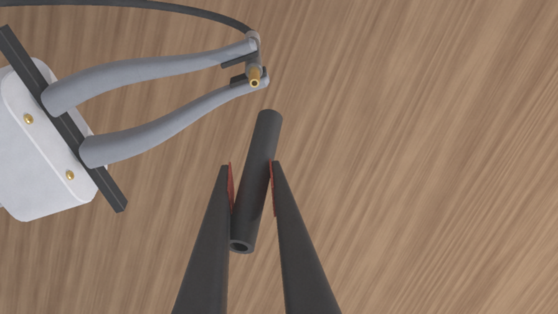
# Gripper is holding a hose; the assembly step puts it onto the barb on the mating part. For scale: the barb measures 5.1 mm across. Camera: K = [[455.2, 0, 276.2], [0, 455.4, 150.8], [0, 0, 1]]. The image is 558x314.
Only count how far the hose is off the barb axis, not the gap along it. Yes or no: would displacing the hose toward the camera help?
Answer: No
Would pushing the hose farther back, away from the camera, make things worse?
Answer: No
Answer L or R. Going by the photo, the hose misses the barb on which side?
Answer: R
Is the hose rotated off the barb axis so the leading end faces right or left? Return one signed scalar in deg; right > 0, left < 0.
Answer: 15
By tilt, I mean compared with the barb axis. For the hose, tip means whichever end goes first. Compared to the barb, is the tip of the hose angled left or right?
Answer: Right.
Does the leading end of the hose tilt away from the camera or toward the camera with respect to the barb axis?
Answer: toward
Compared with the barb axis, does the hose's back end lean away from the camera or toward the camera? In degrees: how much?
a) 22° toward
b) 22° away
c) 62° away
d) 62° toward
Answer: b
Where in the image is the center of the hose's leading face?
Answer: (270, 117)
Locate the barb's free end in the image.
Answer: (254, 83)
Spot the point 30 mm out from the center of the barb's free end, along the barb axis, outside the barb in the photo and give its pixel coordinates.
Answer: (256, 114)
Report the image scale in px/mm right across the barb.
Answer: 2.3
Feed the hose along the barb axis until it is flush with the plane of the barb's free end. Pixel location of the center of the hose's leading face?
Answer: (265, 75)
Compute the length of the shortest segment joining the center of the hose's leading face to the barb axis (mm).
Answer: 6.1 mm
